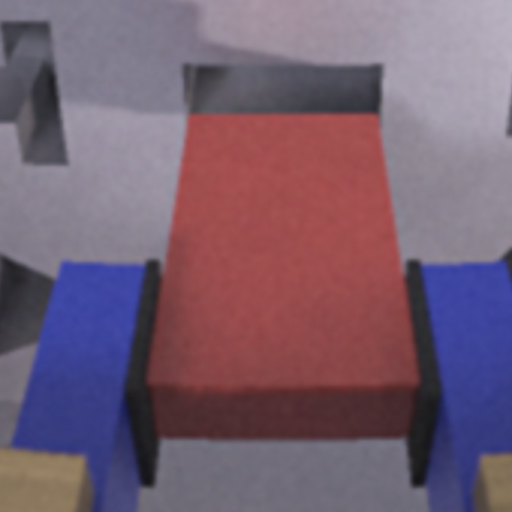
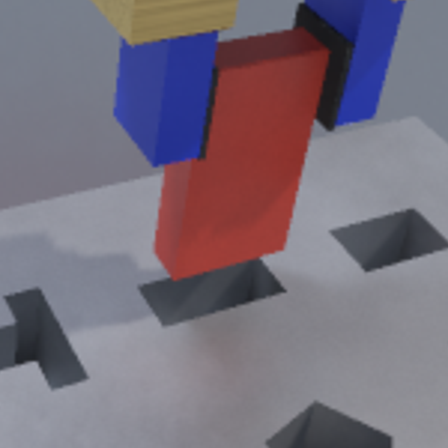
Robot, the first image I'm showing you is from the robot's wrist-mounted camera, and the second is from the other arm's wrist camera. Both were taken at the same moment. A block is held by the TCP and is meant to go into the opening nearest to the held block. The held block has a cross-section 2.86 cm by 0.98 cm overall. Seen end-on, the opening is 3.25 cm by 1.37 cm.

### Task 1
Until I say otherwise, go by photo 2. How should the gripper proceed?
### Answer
It's lined up and straight, so guide it straight in.
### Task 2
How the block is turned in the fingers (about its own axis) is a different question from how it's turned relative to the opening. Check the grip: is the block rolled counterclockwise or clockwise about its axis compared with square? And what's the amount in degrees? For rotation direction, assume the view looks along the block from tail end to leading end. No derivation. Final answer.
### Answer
0 degrees
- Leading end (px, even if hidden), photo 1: (283, 139)
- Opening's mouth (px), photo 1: (283, 100)
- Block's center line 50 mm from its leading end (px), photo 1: (283, 391)
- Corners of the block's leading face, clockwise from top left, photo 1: (191, 115), (374, 115), (371, 161), (194, 161)
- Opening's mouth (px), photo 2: (212, 289)
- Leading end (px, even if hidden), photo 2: (218, 252)
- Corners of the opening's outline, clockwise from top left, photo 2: (136, 286), (256, 253), (287, 291), (163, 327)
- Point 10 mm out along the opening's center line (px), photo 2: (218, 256)
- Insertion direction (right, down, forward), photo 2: [-0.08, 0.83, 0.55]
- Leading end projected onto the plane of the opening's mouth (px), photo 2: (212, 289)
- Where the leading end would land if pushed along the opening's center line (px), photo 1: (283, 100)
